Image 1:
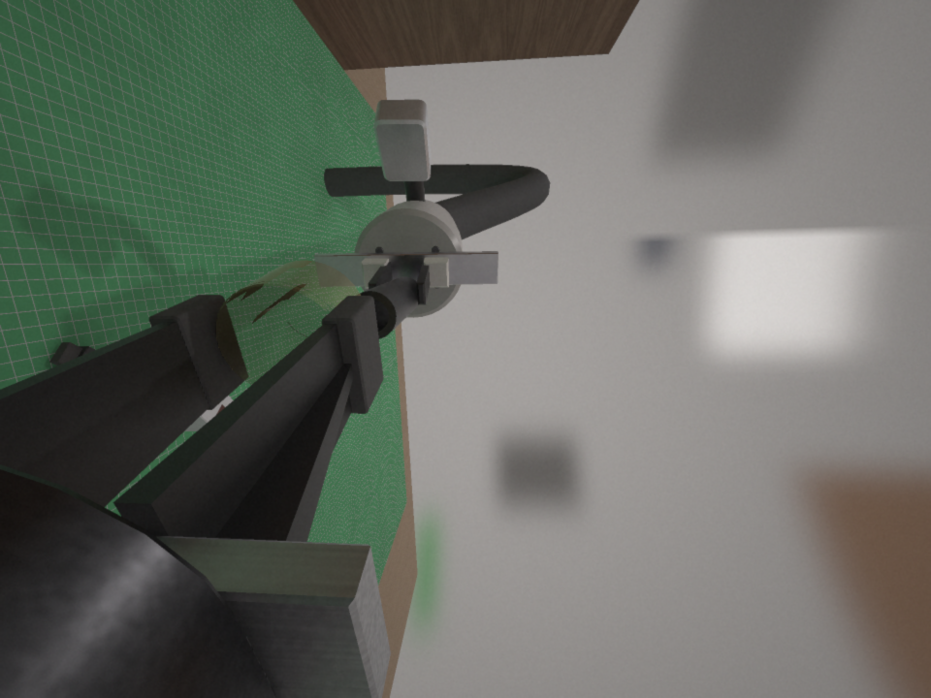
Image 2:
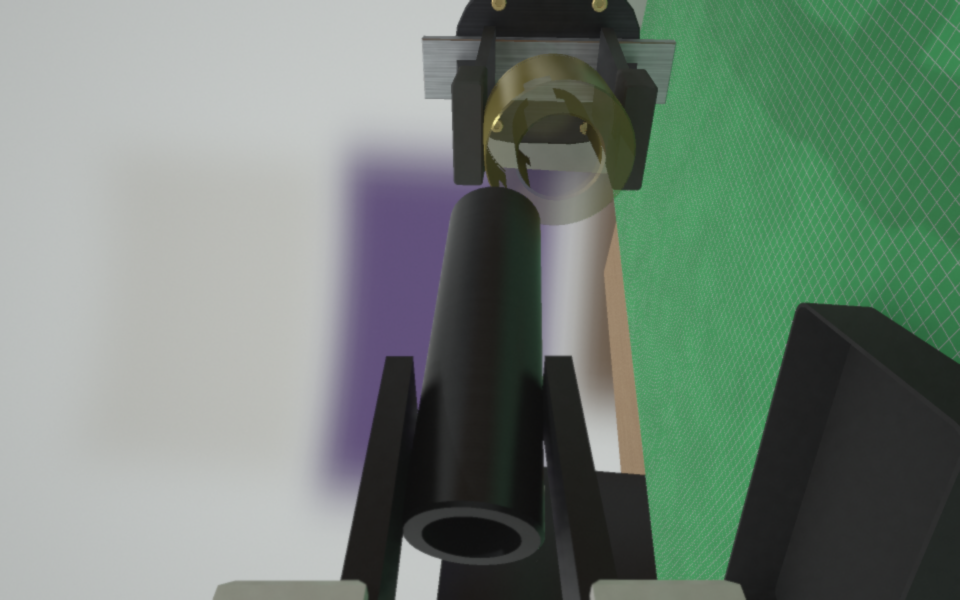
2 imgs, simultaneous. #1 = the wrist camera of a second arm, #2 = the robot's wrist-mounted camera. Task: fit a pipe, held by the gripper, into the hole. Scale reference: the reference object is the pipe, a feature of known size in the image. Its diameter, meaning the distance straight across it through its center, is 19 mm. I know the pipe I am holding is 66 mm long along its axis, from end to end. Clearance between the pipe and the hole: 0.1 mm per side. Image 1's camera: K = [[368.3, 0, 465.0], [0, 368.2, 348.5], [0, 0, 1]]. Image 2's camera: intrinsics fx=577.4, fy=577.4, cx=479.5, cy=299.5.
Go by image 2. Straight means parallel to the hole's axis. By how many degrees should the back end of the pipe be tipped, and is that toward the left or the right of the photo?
6°, toward the right.
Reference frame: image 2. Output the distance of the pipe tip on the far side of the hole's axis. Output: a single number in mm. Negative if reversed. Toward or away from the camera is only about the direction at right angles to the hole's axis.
5.0
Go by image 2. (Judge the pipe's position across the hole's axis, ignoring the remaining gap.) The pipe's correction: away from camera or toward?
Toward the camera.
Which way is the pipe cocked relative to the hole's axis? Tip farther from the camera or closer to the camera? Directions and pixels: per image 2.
closer
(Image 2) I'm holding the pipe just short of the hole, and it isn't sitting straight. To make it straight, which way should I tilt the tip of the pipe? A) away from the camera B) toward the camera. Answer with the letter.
A
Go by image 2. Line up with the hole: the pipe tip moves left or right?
right
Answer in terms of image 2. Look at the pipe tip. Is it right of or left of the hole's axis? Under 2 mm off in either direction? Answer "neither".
left
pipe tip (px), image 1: (371, 315)
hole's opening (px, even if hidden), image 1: (314, 311)
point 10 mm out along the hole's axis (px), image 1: (323, 301)
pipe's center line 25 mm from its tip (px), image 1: (387, 305)
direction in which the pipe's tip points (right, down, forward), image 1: [-0.04, 0.27, -0.96]
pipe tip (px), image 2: (495, 224)
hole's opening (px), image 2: (559, 158)
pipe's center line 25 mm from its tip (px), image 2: (488, 310)
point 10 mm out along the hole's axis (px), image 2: (565, 175)
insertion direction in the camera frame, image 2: [0.00, -0.57, 0.82]
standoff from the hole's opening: 16.3 mm
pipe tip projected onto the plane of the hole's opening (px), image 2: (493, 192)
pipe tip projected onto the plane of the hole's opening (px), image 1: (362, 333)
